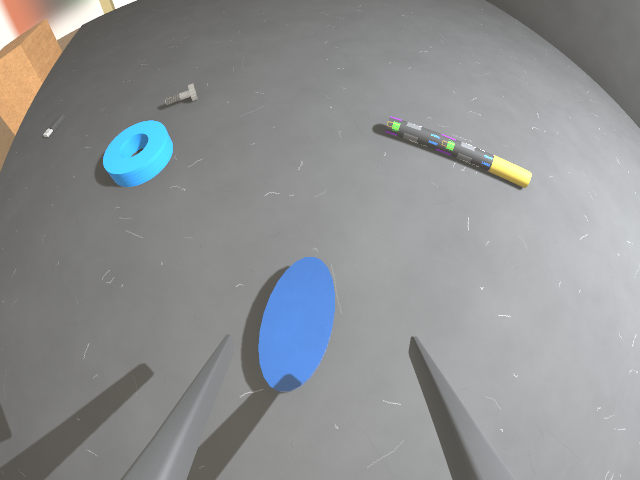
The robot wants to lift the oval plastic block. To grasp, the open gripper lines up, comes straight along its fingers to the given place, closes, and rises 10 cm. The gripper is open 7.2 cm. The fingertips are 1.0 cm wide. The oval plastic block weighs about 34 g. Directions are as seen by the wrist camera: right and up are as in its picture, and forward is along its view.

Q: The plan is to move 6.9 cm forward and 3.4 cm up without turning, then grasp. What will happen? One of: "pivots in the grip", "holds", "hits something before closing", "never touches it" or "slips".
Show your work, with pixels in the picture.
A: Open fingertips: (261, 252) and (379, 253)
Their height above the table: 2.2 cm
Way in: clear.
Between the pads: nothing. They close 0.7 cm to the side of it.
Answer: never touches it
